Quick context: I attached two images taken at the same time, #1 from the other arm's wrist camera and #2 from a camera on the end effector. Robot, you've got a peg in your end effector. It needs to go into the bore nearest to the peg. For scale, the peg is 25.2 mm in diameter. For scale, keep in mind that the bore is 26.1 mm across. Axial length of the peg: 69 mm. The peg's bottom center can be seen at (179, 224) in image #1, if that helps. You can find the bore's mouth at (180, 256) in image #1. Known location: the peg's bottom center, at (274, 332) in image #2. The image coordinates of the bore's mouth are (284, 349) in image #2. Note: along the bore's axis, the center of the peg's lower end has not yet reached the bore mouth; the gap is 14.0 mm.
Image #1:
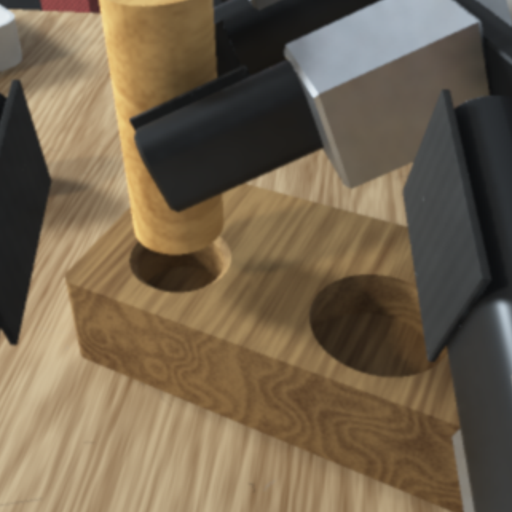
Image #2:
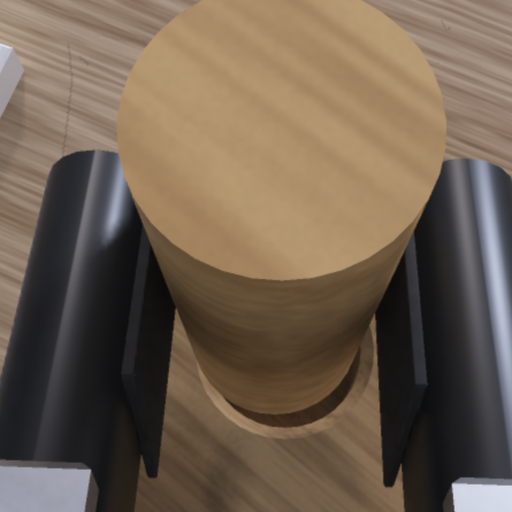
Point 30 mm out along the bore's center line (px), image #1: (174, 172)
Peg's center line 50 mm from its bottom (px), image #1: (162, 62)
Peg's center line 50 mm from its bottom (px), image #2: (277, 213)
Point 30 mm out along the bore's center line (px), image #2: (292, 308)
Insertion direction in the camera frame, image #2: [0.01, 0.25, 0.97]
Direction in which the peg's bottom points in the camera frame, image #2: [0.03, 0.28, 0.96]
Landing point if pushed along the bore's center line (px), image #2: (272, 349)
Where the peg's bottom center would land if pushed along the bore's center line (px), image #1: (181, 261)
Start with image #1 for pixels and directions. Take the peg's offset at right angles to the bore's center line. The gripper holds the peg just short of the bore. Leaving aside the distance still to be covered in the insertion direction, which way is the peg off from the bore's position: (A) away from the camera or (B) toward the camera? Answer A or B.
B
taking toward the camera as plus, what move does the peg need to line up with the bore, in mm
-2.0 mm
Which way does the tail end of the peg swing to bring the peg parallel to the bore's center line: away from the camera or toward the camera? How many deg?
Away, 1°
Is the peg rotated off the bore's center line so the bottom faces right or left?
Right
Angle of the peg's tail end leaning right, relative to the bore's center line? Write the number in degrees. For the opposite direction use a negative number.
-2
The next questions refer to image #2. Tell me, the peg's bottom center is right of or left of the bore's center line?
Left
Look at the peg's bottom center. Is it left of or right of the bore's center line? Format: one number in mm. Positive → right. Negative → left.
-2.1
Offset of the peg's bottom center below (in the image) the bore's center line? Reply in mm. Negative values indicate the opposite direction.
0.0
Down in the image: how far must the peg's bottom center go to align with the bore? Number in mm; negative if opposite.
0.0
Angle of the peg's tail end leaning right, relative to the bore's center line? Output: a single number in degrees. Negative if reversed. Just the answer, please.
-1
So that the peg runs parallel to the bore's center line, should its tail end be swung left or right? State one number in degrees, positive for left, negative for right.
-1
